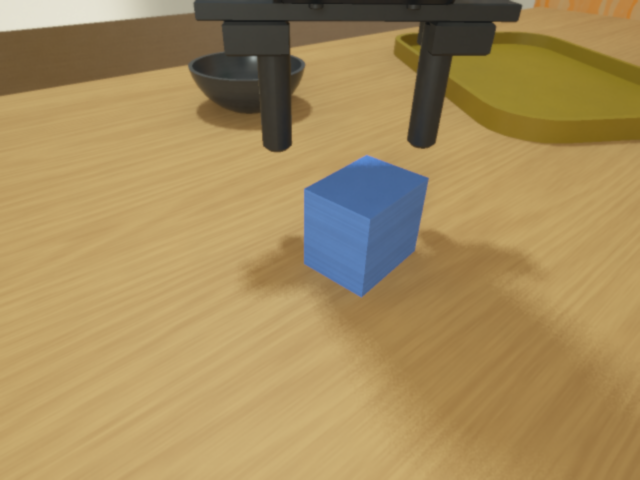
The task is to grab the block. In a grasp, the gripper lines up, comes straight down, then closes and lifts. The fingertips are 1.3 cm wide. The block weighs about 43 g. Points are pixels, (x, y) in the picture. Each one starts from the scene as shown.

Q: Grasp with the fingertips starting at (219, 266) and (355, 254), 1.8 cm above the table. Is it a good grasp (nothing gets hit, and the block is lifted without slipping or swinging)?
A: No

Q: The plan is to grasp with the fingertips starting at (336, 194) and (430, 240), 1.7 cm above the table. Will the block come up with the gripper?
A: Yes

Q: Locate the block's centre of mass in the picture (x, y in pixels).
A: (364, 222)

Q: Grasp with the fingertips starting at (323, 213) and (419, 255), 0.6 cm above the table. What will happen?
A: It's held firmly, and lifts cleanly.
